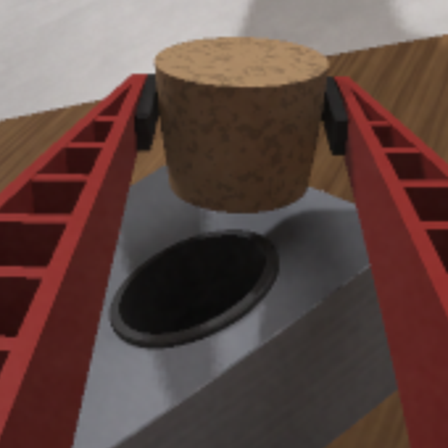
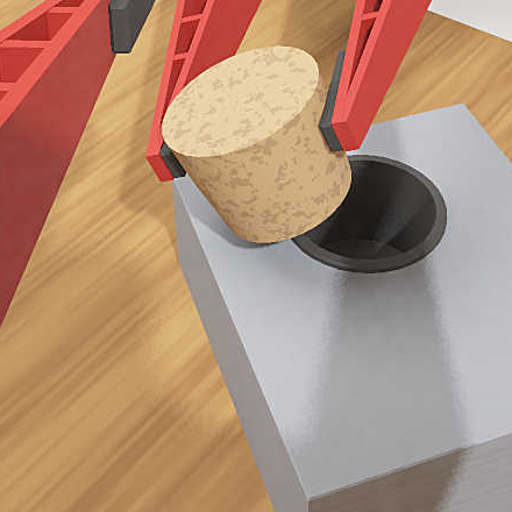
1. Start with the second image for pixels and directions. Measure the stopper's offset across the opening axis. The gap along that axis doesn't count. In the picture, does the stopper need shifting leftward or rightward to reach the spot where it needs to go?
It needs shifting rightward.

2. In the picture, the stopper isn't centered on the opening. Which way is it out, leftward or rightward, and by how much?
Leftward, 14.6 mm

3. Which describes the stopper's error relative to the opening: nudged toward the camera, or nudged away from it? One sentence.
It's nudged toward the camera.

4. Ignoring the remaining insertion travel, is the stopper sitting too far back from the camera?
No.

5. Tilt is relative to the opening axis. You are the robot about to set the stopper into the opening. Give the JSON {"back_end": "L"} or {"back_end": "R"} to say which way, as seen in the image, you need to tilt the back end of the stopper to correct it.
{"back_end": "R"}
